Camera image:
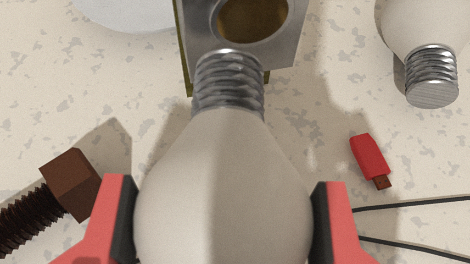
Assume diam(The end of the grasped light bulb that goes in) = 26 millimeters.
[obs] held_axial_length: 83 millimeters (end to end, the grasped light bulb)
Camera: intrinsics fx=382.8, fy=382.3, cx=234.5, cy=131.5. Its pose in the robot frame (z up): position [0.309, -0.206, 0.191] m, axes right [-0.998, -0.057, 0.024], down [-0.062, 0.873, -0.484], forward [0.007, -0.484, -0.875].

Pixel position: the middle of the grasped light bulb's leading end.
(229, 69)
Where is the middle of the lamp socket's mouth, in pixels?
(252, 17)
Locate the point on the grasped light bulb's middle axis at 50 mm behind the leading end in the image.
(224, 196)
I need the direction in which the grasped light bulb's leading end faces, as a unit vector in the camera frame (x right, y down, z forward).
[0.02, -0.86, 0.50]
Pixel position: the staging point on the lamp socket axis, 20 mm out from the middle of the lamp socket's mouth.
(266, 59)
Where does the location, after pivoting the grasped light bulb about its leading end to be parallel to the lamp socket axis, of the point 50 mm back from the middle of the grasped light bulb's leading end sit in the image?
(263, 194)
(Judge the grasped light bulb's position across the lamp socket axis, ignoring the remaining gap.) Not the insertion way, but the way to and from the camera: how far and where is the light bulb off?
8.5 mm too far from the camera
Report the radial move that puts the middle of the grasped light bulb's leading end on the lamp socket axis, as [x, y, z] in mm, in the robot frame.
[-11.0, -3.1, 11.4]
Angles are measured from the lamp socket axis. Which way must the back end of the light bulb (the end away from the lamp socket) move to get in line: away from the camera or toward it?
Away from the camera
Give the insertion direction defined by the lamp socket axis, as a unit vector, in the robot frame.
[0.27, -0.96, 0.00]
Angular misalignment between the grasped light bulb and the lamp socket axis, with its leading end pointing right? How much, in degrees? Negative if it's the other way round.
13
